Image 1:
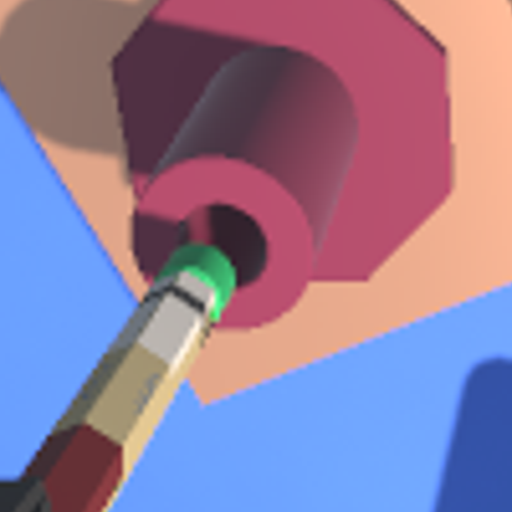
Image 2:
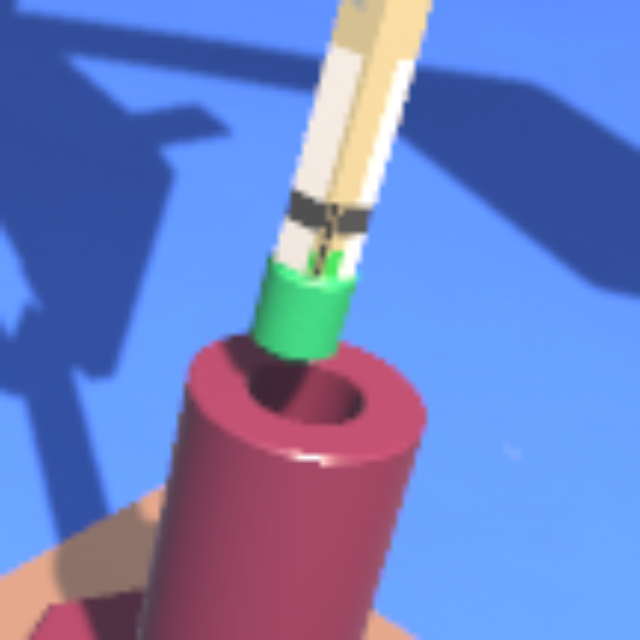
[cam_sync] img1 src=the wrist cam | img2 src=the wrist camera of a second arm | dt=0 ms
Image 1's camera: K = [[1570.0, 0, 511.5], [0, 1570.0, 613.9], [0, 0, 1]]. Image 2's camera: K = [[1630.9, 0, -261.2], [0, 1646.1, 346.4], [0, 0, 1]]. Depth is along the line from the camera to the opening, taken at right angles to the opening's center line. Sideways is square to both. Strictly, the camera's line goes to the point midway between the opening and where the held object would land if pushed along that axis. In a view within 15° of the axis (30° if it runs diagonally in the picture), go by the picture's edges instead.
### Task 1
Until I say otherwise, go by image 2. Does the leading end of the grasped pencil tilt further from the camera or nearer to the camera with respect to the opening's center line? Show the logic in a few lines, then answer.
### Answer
Leading end at (291, 345)
30 mm back along its center line: (366, 71)
If it were straight, that would be at (353, 75)
The difference has a component of 5.6 px further from the camera
At about 4.04 px/mm, that's 5.6 / 4.04 = 1.4 mm
Its back end leans asin(1.4 / 30) = 3° that way, so its leading end points nearer to the camera
So: nearer
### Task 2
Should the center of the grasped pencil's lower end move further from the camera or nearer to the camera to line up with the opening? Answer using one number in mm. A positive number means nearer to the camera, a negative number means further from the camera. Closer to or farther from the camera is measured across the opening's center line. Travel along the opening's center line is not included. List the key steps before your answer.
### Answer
Image 2: leading end at (291, 345), opening at (305, 390)
Image 1: leading end at (202, 273), opening at (221, 247)
Let g be the gap along the axis, d the offset away from image 2's camera, and s the offset to the right in image 2
s ≈ -2.4 mm
In image 2 it looks 4.1 mm out along the axis: 0.85 g + 0.53 d = 4.1
In image 1 it looks -0.7 mm across the axis (right is positive): -0.99 d + 0.12 s = -0.7
Solving: g = 4.6 mm, d = 0.4 mm
So: 0.4
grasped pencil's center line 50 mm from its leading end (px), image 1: (93, 447)
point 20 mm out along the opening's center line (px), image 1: (189, 313)
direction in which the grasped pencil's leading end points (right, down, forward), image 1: [0.06, -0.54, 0.84]
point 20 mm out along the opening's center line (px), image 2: (346, 220)
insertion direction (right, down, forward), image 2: [-0.01, 0.84, 0.54]
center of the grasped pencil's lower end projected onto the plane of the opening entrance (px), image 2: (282, 382)
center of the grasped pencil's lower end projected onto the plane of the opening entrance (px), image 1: (209, 259)
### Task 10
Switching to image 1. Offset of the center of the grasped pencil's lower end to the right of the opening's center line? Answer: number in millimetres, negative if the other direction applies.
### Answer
-0.7
